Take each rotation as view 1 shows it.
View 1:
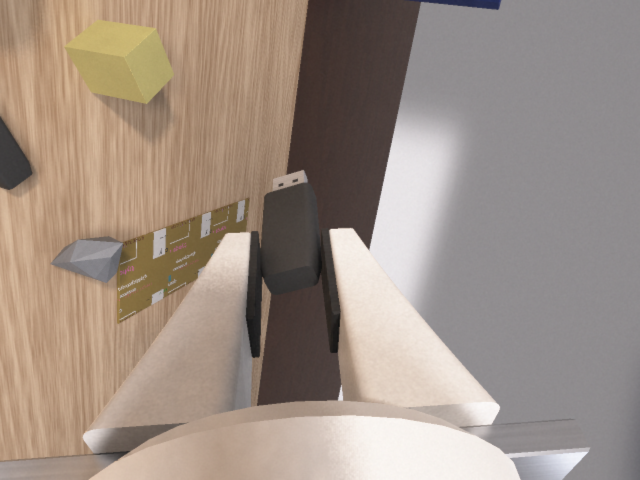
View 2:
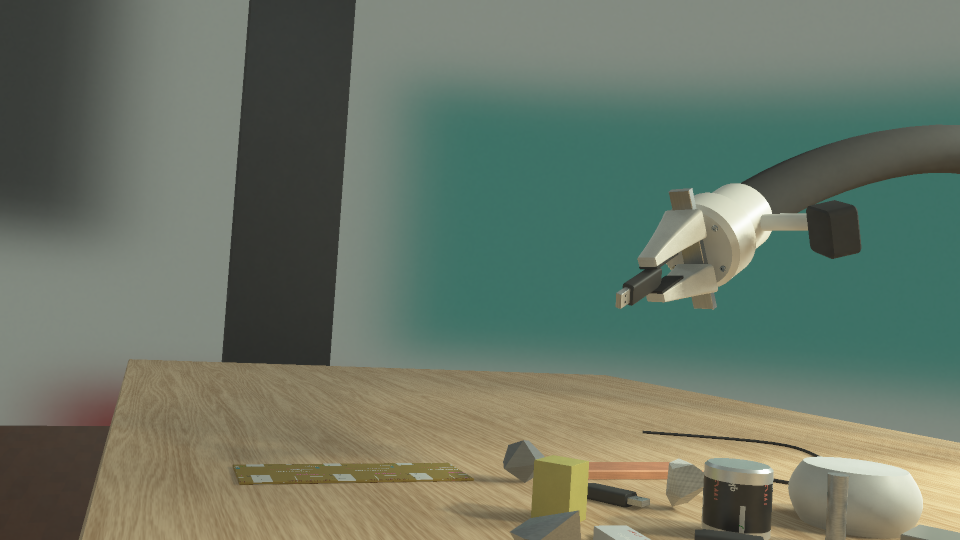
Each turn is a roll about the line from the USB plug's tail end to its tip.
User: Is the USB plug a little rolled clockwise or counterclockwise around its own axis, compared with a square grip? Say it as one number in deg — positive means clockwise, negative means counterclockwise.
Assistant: -18
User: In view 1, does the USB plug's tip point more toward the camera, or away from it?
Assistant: Away
